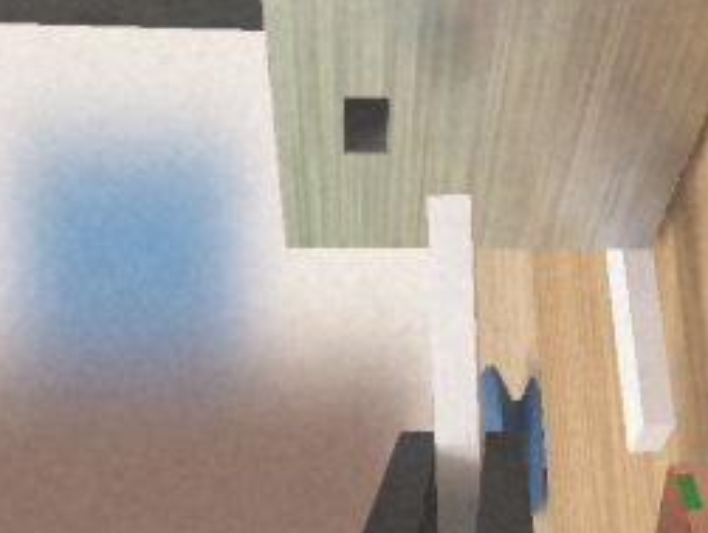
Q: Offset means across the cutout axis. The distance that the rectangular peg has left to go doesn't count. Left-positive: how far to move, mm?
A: 11.7 mm
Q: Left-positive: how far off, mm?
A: -11.7 mm
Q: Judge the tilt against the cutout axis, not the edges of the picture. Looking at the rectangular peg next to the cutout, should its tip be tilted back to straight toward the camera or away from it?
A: Its tip should be tilted back away from the camera.
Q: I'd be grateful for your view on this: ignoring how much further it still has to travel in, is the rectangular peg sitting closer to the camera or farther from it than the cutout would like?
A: closer
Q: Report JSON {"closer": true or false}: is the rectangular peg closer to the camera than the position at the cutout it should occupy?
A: {"closer": true}
